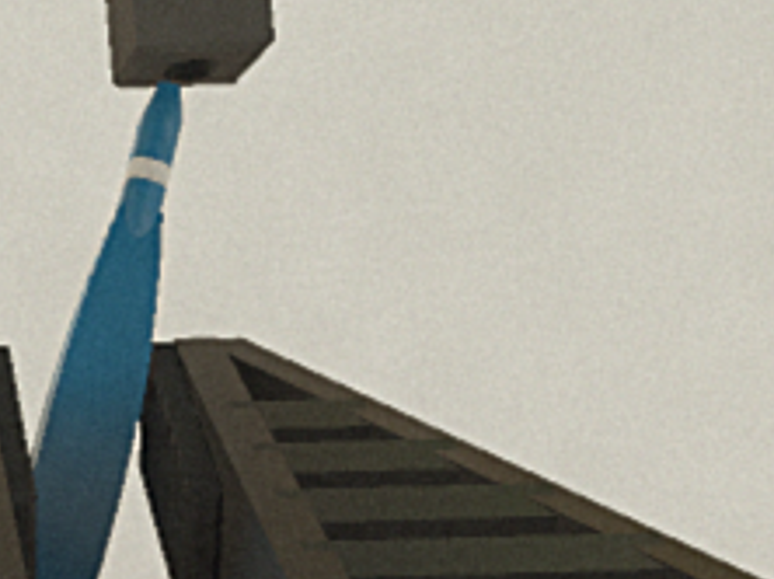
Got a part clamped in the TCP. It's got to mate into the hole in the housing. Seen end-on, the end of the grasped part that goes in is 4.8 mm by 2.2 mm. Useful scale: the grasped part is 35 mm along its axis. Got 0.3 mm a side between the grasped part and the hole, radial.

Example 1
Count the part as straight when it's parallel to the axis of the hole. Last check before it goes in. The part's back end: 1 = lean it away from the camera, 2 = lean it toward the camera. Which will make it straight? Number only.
1
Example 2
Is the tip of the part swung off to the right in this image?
Yes.
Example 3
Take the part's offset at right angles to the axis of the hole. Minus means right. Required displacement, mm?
-1.4 mm
